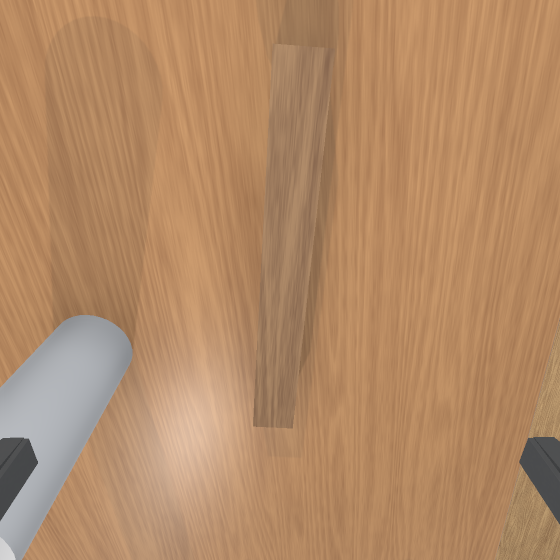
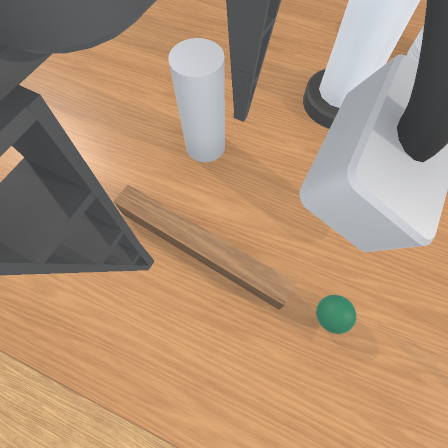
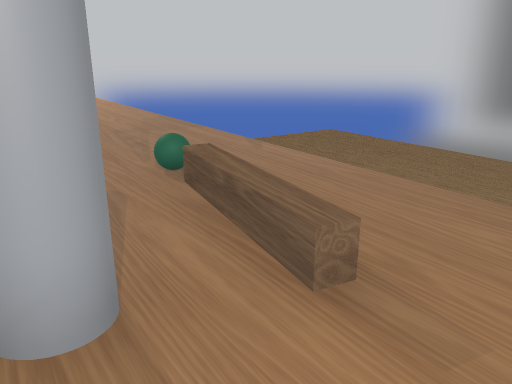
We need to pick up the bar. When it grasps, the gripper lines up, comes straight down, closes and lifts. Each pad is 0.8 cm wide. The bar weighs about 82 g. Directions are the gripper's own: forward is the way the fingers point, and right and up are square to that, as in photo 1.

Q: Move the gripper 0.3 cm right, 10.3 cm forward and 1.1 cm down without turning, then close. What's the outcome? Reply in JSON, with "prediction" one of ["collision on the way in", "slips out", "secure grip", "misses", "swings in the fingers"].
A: {"prediction": "misses"}
